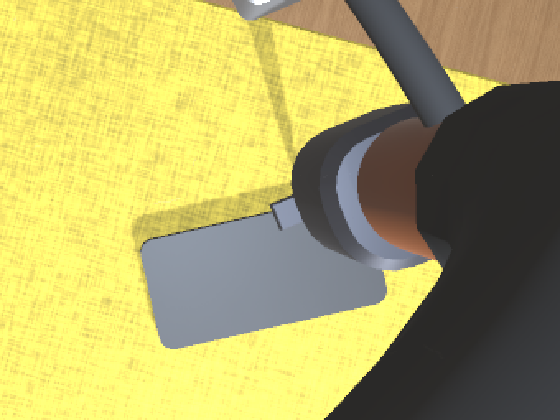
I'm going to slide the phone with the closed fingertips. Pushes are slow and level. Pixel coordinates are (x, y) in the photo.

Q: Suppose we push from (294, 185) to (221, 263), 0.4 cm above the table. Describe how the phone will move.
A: It slides, and turns counterclockwise by about 15° (seen from above).
